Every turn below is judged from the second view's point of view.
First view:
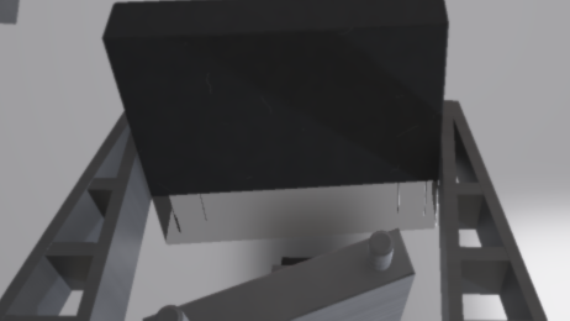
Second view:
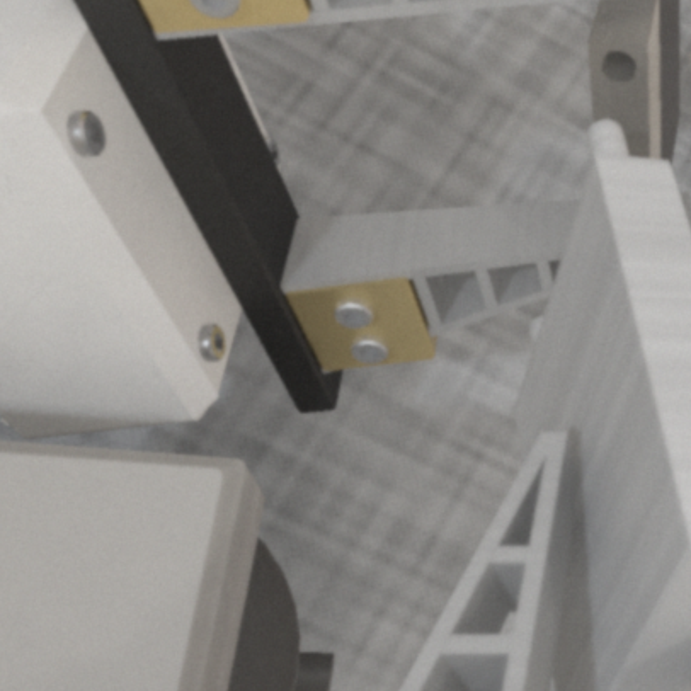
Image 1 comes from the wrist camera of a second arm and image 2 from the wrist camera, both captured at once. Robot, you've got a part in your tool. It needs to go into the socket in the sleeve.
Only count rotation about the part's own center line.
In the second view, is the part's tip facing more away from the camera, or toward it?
away
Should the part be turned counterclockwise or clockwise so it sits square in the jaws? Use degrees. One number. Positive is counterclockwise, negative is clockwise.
20.2
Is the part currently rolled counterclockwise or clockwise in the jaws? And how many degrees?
20.2° clockwise
